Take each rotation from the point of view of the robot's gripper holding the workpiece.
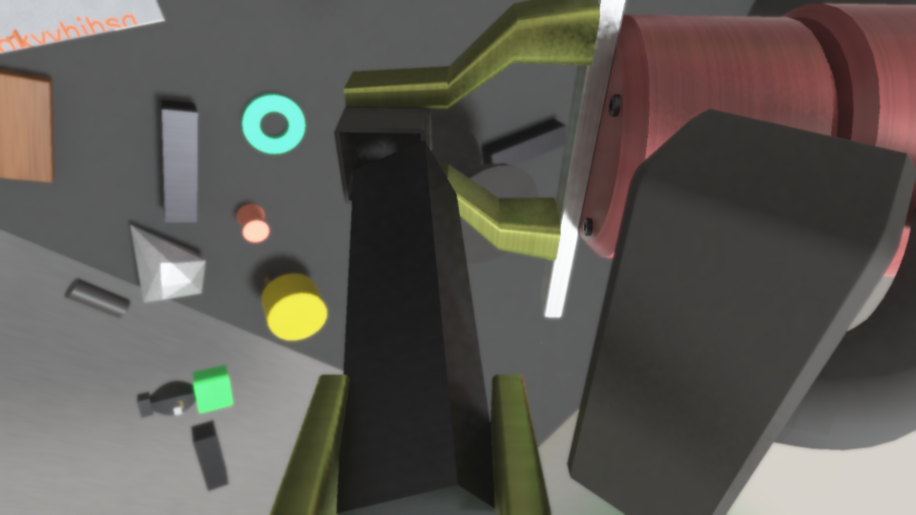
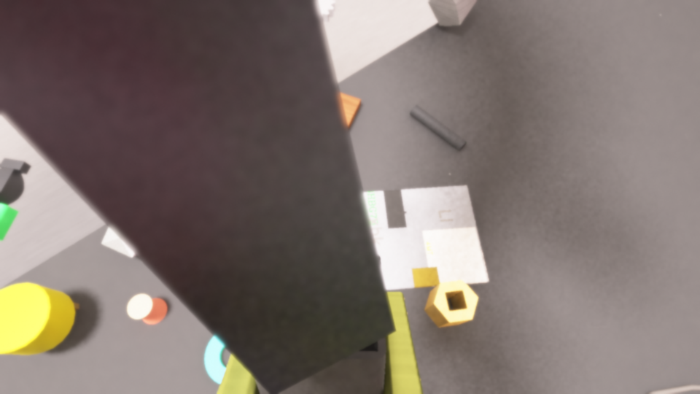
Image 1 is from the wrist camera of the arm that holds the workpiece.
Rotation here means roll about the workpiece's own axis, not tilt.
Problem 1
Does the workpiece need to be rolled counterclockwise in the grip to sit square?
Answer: no
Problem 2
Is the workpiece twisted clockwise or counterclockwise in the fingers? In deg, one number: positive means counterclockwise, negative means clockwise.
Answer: 22.3
